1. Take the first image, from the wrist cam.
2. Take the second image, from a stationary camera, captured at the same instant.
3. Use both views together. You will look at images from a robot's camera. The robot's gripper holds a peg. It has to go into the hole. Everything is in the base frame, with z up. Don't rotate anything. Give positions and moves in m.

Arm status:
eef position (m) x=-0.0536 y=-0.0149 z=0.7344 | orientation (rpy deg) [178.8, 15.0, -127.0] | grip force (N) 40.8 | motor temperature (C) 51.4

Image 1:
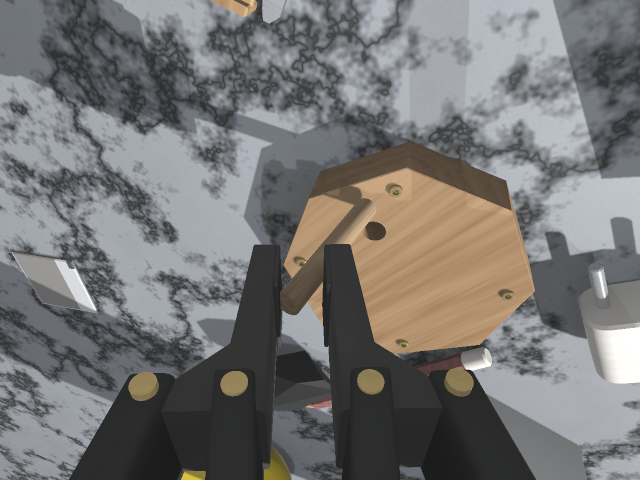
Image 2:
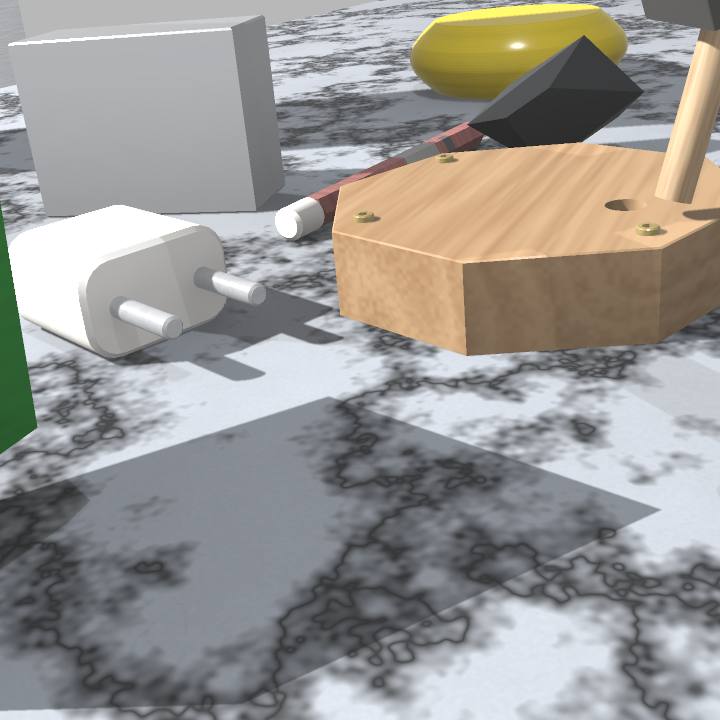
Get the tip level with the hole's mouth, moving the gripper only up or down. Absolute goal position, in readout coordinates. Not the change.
x=-0.0536 y=-0.0149 z=0.7310
